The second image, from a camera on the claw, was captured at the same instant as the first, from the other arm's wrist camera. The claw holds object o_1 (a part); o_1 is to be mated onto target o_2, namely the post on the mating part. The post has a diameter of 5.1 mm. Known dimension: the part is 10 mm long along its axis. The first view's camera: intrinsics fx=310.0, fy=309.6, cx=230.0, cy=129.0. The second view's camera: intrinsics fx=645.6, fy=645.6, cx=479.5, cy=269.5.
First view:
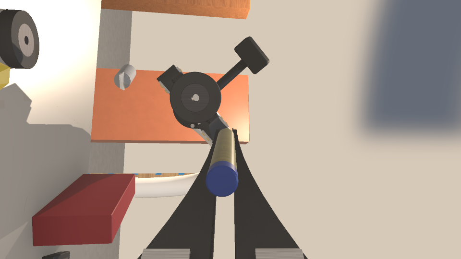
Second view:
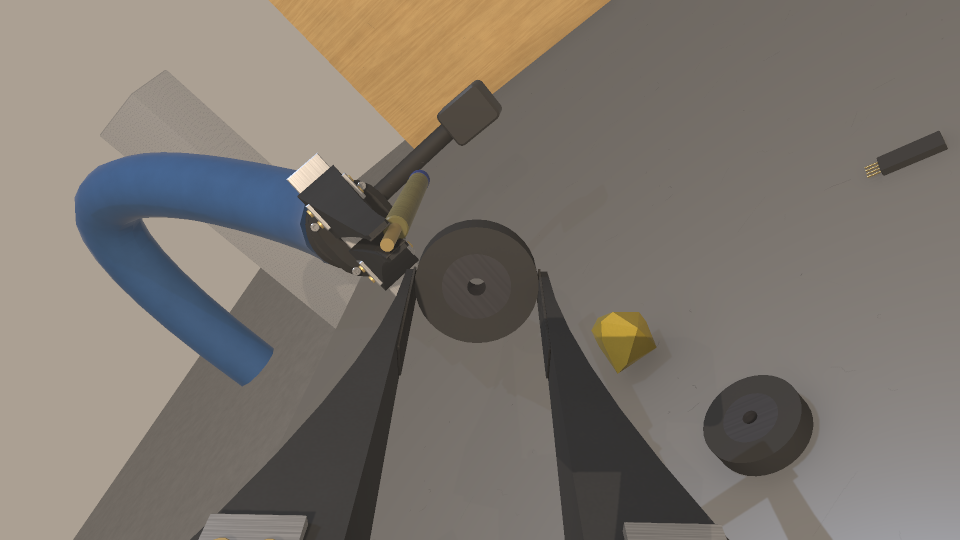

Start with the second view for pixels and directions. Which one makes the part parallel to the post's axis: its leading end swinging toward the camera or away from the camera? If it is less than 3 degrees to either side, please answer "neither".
neither
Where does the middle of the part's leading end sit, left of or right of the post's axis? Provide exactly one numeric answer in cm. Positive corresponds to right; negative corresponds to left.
3.34
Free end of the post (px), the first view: (226, 131)
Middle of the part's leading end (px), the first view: (195, 97)
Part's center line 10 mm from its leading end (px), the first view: (196, 97)
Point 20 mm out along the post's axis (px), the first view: (226, 128)
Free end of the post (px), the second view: (387, 245)
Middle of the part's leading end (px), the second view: (477, 276)
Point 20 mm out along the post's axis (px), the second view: (378, 262)
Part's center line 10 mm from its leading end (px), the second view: (476, 286)
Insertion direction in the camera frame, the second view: [0.01, -0.33, 0.94]
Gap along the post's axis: 2.22 cm
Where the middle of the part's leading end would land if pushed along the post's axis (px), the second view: (478, 255)
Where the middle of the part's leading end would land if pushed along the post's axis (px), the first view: (191, 98)
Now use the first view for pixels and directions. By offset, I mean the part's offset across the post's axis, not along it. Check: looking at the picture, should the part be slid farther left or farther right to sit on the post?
Farther right
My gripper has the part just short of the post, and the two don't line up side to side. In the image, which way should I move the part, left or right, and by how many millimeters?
Right, 24.5 mm
